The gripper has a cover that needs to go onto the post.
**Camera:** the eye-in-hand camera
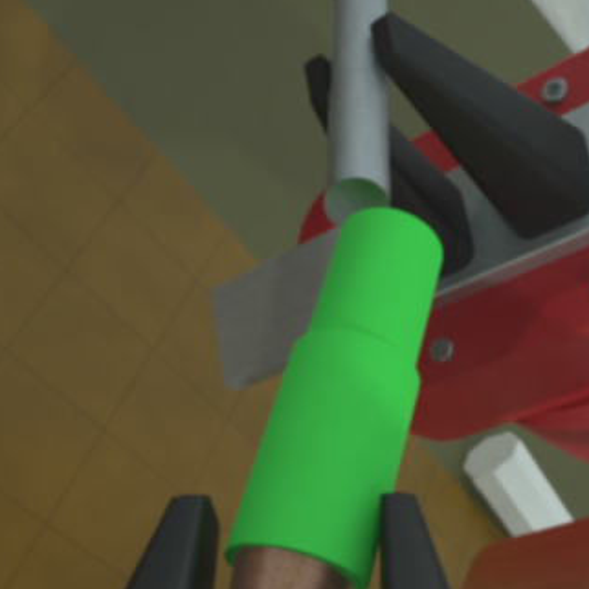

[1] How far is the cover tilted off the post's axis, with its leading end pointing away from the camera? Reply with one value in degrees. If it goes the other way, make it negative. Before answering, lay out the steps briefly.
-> If it were straight, the cover would be seen about 41° from end-on
It's seen about 49° from end-on
Its rear end leans 49 - 41 = 8° away from the camera, so its leading end points towards the camera
Answer: -8
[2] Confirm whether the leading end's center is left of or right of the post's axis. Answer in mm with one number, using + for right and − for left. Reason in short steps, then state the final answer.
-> Leading end at [391, 246], post at [357, 205]
Gap along the axis ≈ 7.0 mm
Pushed straight on, it lands at [390, 206]
Its miss has a component of 33.9 px right
Scale that way ≈ 8.29 px/mm
Offset = 33.9 / 8.29 = 4.1 mm
Answer: 4.1
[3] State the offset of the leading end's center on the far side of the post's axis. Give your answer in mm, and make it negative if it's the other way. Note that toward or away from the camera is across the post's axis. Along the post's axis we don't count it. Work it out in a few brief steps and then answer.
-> Leading end at [391, 246], post at [357, 205]
Gap along the axis ≈ 7.0 mm
Pushed straight on, it lands at [390, 206]
Its miss has a component of 0.7 px away from the camera
Scale that way ≈ 6.9 px/mm
Offset = 0.7 / 6.9 = 0.1 mm
Answer: 0.1
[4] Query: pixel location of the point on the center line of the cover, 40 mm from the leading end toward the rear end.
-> [299, 560]
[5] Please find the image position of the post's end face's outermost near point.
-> [356, 177]
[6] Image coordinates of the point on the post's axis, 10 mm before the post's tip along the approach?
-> [356, 263]
